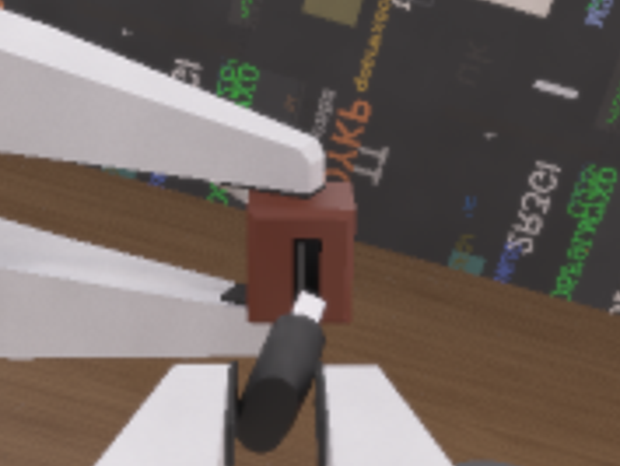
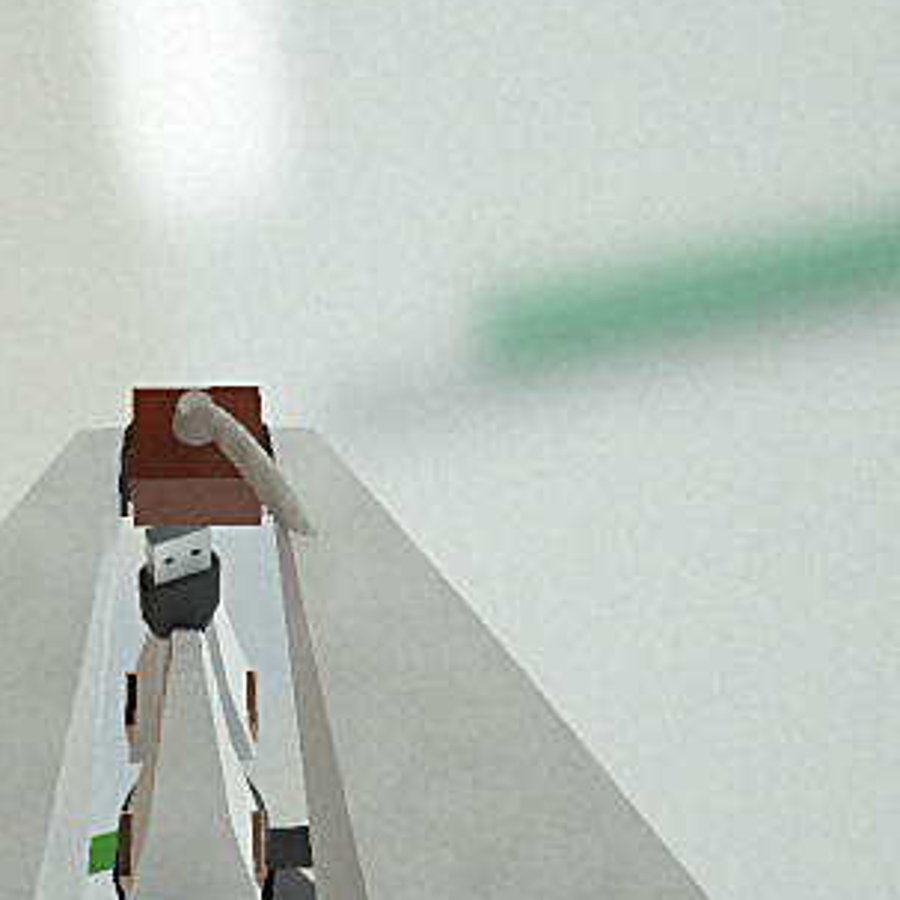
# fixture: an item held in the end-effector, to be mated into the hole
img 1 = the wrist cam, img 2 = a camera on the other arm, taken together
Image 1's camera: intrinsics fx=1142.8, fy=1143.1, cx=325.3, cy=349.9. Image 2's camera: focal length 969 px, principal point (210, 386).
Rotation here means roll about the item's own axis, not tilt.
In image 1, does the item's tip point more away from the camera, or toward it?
away
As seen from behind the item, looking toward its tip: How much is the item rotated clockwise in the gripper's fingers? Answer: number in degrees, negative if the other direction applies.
21
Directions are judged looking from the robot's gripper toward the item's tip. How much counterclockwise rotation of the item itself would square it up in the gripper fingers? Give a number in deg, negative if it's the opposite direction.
21
